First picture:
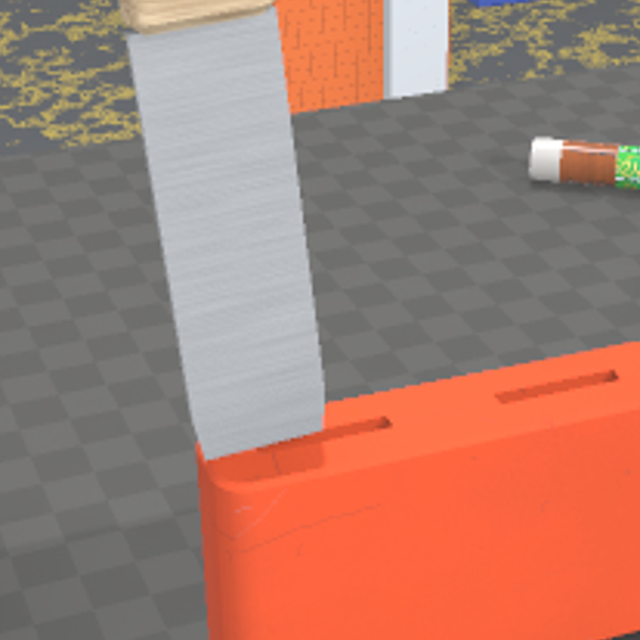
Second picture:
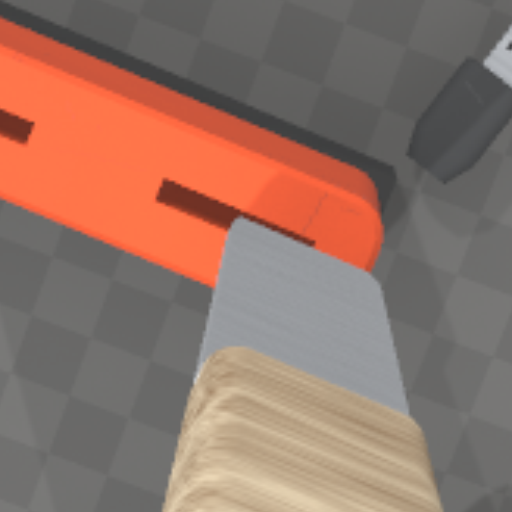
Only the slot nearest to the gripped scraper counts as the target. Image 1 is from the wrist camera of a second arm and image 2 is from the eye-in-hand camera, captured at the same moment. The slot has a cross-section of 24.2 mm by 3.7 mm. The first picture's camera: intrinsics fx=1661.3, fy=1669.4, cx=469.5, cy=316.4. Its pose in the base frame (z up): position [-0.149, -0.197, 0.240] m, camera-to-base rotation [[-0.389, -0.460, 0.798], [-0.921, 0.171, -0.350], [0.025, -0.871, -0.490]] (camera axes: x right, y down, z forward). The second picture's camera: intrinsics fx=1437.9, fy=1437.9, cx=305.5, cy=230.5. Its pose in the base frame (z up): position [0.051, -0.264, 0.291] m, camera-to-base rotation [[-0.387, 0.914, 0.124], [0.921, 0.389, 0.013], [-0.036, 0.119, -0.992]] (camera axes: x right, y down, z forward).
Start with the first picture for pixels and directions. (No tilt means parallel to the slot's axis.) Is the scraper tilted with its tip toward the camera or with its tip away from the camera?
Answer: It's tilted 2.6° with its tip toward the camera.
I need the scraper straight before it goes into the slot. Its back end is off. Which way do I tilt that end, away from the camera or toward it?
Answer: Toward the camera.
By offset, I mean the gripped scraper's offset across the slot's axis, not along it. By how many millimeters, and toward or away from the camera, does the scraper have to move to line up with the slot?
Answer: 3.5 mm away from the camera.
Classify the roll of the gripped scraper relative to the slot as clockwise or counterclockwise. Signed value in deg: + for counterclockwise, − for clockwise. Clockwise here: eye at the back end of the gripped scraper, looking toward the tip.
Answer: -1.4
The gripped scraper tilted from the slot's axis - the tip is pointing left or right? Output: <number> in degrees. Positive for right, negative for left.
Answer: 5.2
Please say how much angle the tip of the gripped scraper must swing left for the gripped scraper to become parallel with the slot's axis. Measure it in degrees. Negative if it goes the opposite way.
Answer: 5.2
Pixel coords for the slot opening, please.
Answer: (324, 435)
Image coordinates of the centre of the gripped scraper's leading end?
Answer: (264, 443)
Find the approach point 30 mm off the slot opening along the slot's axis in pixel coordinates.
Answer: (320, 280)
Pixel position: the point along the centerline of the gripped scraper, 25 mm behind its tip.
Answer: (244, 312)
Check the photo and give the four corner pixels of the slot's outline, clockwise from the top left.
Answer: (253, 443), (386, 416), (393, 426), (259, 454)
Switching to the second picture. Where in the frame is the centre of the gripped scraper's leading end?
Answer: (303, 248)
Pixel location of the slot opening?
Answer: (235, 221)
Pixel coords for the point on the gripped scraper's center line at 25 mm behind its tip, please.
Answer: (304, 291)
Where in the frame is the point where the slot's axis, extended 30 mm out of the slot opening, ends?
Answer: (215, 248)
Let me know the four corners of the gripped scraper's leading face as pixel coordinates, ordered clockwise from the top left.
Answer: (240, 216), (369, 272), (366, 279), (237, 223)
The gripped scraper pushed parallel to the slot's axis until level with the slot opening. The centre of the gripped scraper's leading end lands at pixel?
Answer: (303, 247)
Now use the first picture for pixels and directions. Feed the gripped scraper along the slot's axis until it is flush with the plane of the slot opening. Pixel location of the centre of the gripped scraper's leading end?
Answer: (264, 448)
